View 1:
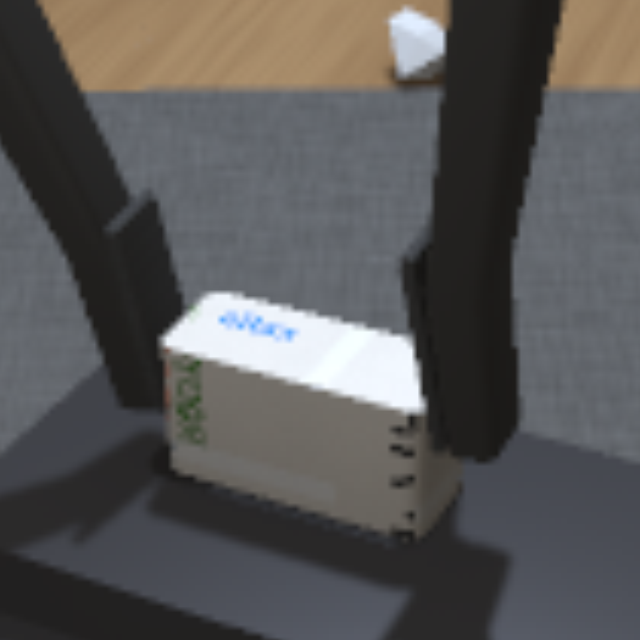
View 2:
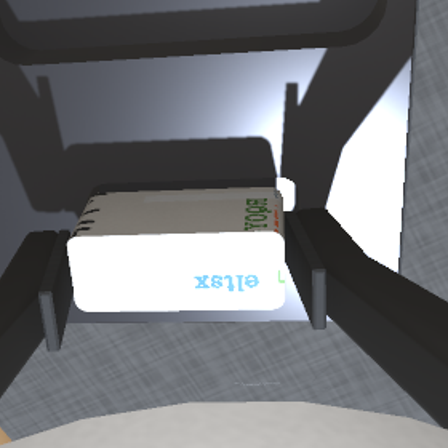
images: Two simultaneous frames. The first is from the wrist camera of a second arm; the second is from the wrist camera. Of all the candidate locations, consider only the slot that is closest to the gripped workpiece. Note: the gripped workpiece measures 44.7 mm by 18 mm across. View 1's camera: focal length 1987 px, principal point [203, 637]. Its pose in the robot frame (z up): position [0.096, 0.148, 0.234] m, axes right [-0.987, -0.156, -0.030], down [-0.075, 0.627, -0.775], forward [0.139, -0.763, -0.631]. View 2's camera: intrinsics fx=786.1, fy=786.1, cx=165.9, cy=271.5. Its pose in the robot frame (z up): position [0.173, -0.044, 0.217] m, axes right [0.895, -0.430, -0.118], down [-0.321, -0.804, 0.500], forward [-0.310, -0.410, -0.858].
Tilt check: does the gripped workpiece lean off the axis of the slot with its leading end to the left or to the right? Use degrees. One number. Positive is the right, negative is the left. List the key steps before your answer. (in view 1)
Leading end at [314, 474]
20 mm back along its center line: [312, 367]
If it were straight, that would be at [314, 365]
The difference has a component of 2.3 px to the left
At about 6.58 px/mm, that's 2.3 / 6.58 = 0.3 mm
Its rear end leans asin(0.3 / 20) = 1° that way, so its leading end points to the right
Answer: 1
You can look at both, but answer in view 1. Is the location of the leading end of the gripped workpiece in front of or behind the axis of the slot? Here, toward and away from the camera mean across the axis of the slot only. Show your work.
View 1: leading end at [314, 474], slot at [304, 474]
View 2: leading end at [186, 225], slot at [193, 224]
Let g be the gap along the axis, d the offset away from view 1's camera, and s the offset to the right in view 1
s ≈ 1.5 mm
In view 1 it looks 0.0 mm out along the axis: 0.82 g + 0.57 d = 0.0
In view 2 it looks -1.6 mm across the axis (right is positive): 0.66 d - 0.75 s = -1.6
Solving: g = 0.5 mm, d = -0.7 mm
Answer: In front
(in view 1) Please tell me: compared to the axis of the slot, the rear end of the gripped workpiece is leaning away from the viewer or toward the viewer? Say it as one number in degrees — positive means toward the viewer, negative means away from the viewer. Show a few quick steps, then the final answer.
If it were straight, the gripped workpiece would be seen about 56° from end-on
It's seen about 54° from end-on
Its rear end leans 56 - 54 = 2° toward the viewer, so its leading end points away from the viewer
Answer: 2
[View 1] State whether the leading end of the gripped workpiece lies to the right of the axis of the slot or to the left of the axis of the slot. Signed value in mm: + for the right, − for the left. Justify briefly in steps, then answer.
Leading end at [314, 474], slot at [304, 474]
Gap along the axis ≈ 0.5 mm
Pushed straight in, it lands at [314, 476]
Its miss has a component of 9.4 px to the right
Scale that way ≈ 6.3 px/mm
Offset = 9.4 / 6.3 = 1.5 mm
Answer: 1.5
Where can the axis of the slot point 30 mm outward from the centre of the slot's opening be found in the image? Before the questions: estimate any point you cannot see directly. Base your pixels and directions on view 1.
[305, 308]
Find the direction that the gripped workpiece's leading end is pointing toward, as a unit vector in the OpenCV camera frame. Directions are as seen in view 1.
[0.05, 0.76, 0.65]
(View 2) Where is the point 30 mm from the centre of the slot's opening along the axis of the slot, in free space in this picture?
[180, 291]
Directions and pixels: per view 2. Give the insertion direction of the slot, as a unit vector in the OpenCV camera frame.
[0.12, -0.50, 0.86]
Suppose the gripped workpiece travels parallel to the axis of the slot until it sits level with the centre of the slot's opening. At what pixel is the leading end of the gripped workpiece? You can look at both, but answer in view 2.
[186, 224]
